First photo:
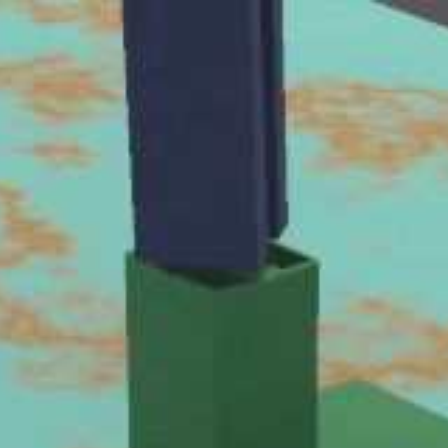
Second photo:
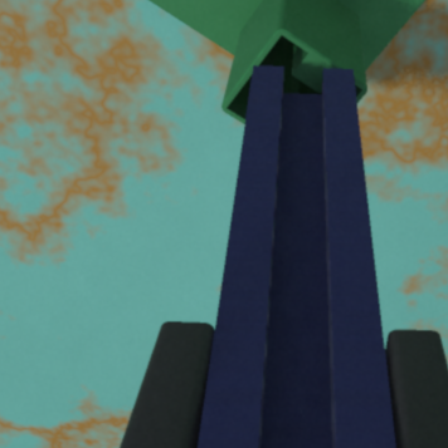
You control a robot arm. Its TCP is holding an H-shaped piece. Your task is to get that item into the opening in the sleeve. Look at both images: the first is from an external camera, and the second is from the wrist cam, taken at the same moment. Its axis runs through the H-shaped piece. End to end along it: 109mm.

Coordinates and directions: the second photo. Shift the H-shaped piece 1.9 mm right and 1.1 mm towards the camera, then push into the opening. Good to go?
Not yet. That move goes the wrong way. Roll the H-shaped piece 34° clockwise, as seen from its back end. Move the H-shaped piece 1.9 mm left and 1.1 mm towards the camera. Then guide it straight in.
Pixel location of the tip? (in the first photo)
[213, 245]
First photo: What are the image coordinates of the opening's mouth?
[222, 255]
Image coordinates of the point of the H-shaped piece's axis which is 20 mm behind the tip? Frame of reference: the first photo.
[208, 138]
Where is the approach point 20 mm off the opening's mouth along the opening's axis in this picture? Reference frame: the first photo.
[221, 149]
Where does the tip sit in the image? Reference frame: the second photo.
[302, 108]
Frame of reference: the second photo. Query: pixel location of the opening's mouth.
[294, 99]
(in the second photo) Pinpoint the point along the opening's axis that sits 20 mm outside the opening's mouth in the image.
[290, 143]
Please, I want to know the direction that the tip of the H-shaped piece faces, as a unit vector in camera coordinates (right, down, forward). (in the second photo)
[-0.02, -0.56, 0.82]
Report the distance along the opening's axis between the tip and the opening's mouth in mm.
2.5 mm
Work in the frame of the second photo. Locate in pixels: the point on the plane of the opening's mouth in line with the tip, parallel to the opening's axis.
[302, 103]
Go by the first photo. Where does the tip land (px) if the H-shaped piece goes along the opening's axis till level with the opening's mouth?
[213, 259]
